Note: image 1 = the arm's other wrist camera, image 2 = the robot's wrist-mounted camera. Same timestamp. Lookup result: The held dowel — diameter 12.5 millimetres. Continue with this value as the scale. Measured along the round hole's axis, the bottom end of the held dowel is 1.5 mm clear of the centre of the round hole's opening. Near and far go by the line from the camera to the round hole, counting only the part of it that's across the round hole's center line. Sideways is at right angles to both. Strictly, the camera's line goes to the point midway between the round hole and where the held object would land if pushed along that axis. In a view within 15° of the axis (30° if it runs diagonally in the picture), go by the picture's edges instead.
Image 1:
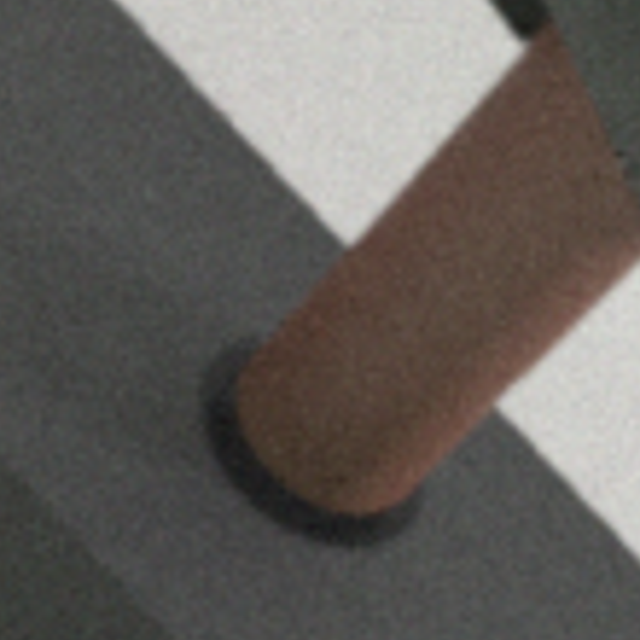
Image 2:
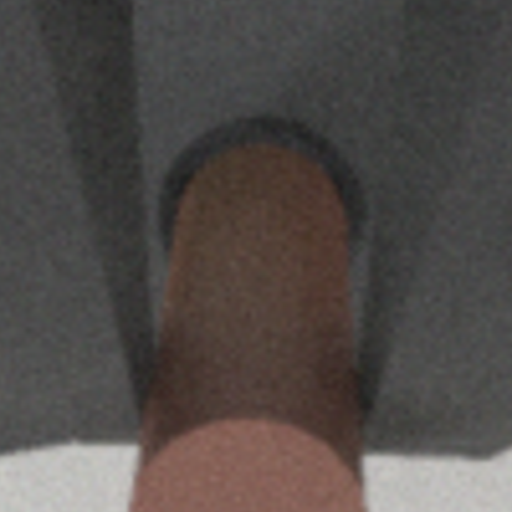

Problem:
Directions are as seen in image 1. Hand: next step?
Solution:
It's lined up and straight, so slide it straight in.
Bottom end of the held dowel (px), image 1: (328, 426)
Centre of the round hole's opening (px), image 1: (315, 439)
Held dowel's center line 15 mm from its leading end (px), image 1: (462, 285)
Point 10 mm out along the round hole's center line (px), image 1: (401, 348)
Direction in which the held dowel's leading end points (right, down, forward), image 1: [-0.61, 0.56, 0.56]
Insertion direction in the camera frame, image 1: [-0.61, 0.56, 0.56]
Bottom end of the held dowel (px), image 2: (261, 226)
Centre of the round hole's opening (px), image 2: (262, 220)
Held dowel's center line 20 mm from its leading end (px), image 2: (257, 324)
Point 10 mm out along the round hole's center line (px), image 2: (260, 264)
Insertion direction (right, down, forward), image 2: [-0.01, -0.51, 0.86]
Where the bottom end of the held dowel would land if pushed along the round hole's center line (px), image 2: (262, 220)
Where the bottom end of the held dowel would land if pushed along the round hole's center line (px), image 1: (316, 439)
